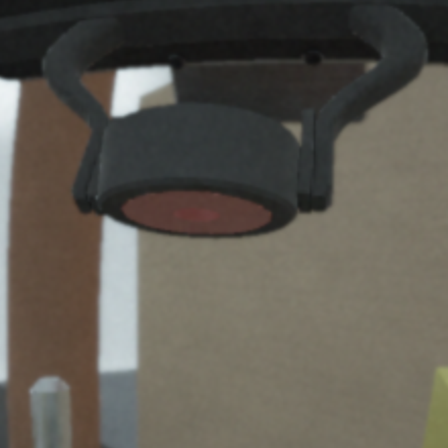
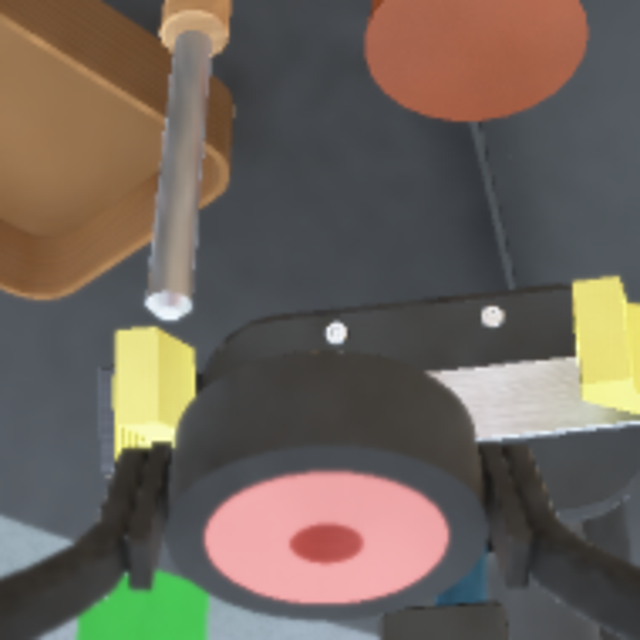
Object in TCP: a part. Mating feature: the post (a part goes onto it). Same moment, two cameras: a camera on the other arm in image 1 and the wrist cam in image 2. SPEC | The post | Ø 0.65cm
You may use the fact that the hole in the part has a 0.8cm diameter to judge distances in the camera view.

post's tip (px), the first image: [49, 379]
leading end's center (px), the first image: [196, 214]
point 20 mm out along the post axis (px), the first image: [47, 258]
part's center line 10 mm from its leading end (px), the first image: [199, 161]
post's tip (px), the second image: [168, 313]
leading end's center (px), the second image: [325, 448]
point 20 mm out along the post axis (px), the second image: [158, 442]
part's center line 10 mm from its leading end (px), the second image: [326, 519]
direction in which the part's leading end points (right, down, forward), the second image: [0.00, -0.63, 0.78]
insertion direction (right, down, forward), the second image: [0.00, -0.79, 0.62]
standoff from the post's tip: 0.0274 m
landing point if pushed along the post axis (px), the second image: [323, 254]
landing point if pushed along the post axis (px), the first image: [195, 370]
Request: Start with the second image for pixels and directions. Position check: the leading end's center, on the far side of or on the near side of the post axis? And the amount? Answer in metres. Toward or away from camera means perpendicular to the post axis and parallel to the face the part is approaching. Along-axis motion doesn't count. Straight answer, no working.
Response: 0.0159 m to the near side
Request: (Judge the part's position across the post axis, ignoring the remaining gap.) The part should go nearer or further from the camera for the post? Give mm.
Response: Further, 15.9 mm.
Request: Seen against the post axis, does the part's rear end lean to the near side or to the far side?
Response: near side
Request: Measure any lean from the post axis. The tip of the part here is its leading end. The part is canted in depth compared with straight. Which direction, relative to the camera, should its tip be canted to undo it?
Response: Toward the camera
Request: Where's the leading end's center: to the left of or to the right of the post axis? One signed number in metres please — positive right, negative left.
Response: 0.0205
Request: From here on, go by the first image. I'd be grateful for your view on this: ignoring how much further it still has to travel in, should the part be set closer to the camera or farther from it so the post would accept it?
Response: closer
